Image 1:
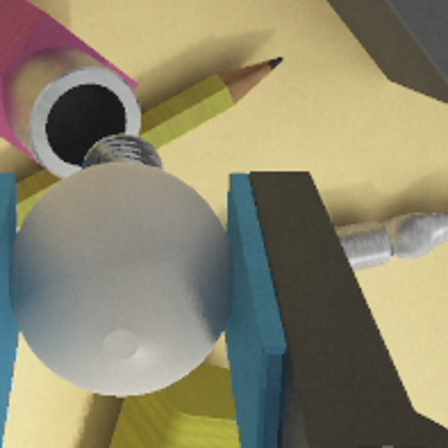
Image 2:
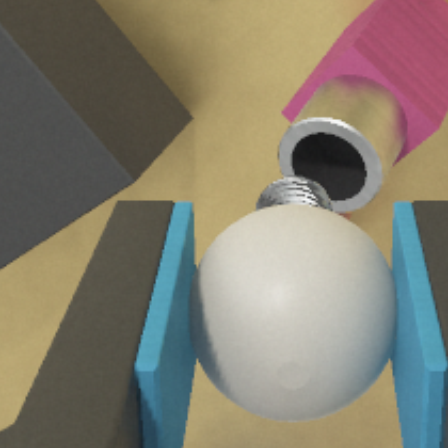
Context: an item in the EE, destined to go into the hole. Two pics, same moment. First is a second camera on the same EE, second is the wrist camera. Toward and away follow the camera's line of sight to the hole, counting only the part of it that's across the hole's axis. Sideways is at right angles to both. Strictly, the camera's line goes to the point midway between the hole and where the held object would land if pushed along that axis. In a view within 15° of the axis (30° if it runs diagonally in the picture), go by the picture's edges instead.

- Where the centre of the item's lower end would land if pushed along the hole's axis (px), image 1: (87, 138)
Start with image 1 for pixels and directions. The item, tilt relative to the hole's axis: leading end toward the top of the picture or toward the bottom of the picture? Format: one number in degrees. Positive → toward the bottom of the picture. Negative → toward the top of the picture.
-8.1
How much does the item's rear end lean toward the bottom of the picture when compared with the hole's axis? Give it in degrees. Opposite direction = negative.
+8.1
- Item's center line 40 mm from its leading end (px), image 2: (292, 370)
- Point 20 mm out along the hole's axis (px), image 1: (132, 164)
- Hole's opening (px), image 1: (86, 125)
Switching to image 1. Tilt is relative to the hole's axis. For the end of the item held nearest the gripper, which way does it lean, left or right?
left
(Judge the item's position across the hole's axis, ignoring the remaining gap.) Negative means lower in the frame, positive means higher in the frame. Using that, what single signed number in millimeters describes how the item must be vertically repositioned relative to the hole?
+2.2 mm
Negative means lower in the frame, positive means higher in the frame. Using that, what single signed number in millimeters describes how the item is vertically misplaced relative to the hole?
-2.2 mm
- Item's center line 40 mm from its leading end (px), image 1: (121, 340)
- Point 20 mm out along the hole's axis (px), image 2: (285, 236)
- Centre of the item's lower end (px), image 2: (294, 209)
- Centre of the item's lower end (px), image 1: (122, 169)
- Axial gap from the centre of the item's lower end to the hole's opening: 15.9 mm
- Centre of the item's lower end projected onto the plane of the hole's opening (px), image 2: (328, 156)
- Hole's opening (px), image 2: (328, 167)
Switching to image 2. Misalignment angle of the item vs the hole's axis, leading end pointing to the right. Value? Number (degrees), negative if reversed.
-14.4
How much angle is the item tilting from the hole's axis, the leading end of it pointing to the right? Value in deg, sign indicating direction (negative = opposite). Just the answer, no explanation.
-14.4
